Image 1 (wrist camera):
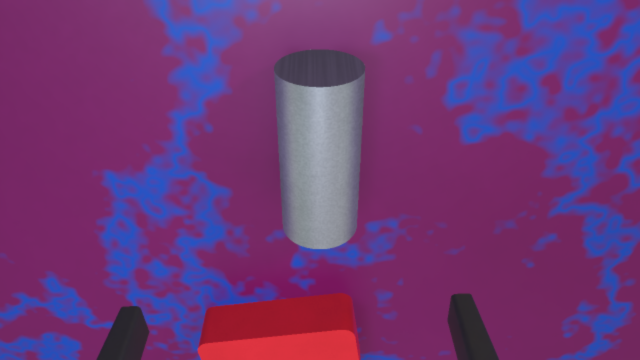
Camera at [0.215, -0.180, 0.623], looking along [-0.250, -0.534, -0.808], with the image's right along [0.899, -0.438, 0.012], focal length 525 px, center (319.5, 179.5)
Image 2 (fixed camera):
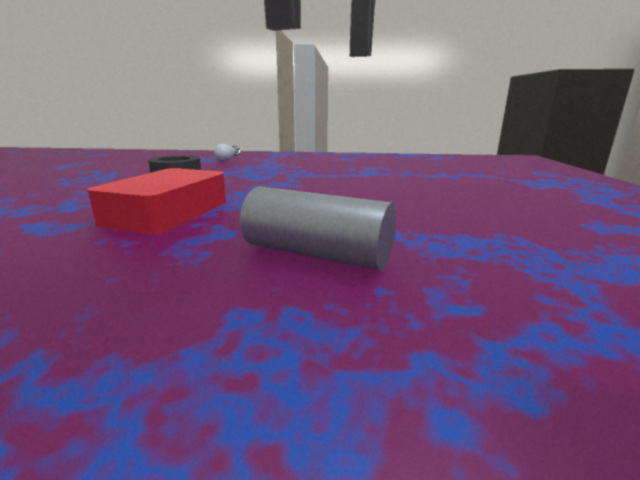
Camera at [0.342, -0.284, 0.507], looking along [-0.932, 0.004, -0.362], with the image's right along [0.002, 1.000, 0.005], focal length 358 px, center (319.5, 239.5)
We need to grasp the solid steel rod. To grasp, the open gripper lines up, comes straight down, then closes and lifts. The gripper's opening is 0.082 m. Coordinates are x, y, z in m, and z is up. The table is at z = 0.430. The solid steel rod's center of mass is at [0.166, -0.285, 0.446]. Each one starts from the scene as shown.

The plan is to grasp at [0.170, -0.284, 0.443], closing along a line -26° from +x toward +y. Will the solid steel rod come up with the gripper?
Yes

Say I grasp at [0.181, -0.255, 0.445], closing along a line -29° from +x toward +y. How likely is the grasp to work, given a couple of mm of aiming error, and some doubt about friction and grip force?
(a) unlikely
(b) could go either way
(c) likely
b

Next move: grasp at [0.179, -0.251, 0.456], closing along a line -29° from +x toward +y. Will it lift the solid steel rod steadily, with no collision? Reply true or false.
false

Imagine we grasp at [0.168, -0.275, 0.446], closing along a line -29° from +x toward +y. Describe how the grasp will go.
It's held firmly, and lifts cleanly.

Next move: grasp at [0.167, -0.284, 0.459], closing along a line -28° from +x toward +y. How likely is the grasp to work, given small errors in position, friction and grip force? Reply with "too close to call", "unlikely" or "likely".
unlikely

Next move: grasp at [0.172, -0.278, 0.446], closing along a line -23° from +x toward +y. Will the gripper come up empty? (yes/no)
no

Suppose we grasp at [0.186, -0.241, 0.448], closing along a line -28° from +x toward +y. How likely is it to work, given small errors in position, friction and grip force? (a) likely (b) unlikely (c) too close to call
b

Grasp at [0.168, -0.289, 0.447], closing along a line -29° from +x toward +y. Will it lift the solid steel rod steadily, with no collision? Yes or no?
Yes

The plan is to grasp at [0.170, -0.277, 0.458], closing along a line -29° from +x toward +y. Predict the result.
It slips out of the fingers as they lift.

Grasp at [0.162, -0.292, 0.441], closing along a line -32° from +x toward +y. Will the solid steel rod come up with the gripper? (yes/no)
yes

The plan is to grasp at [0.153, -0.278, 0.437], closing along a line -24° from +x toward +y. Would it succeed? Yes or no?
Yes
